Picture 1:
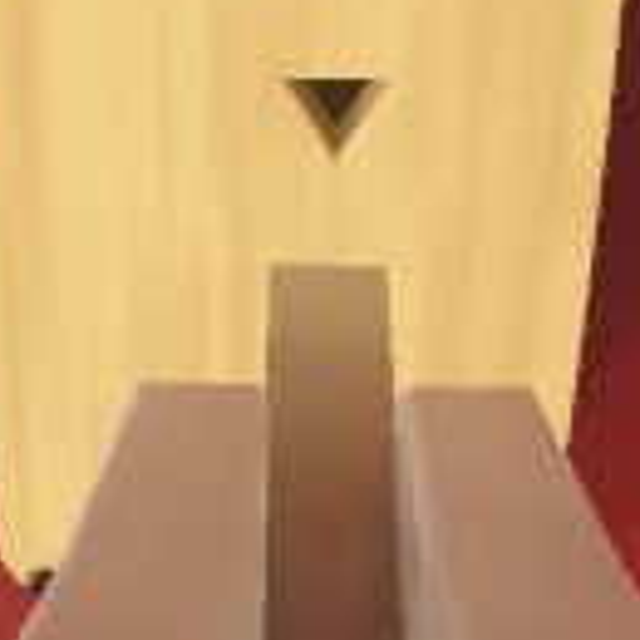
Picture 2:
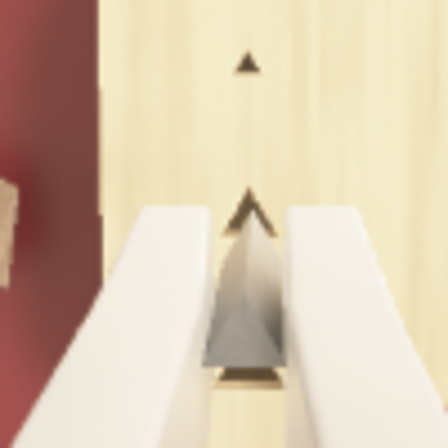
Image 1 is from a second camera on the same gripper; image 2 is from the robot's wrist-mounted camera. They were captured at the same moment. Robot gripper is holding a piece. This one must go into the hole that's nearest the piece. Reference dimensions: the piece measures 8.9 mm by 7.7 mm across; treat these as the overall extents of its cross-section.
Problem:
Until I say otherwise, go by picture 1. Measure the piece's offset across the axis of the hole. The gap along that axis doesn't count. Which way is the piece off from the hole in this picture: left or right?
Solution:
left

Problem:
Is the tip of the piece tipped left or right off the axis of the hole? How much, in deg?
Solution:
0°

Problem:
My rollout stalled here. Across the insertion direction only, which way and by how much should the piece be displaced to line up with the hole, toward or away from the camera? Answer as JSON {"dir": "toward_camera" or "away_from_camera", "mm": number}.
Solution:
{"dir": "toward_camera", "mm": 1.0}

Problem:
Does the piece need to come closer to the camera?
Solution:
Yes.

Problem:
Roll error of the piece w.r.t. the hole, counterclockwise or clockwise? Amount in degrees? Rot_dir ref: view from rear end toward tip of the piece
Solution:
0°

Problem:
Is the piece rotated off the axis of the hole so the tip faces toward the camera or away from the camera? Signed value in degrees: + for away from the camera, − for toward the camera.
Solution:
0
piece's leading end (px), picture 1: (327, 291)
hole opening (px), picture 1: (338, 107)
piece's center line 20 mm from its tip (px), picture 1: (329, 465)
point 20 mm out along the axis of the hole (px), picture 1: (342, 237)
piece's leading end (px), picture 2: (252, 245)
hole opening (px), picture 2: (248, 220)
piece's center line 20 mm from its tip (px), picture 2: (249, 277)
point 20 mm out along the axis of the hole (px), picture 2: (245, 244)
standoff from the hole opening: 25.8 mm
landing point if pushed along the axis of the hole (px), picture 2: (255, 214)
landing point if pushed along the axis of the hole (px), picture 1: (324, 117)
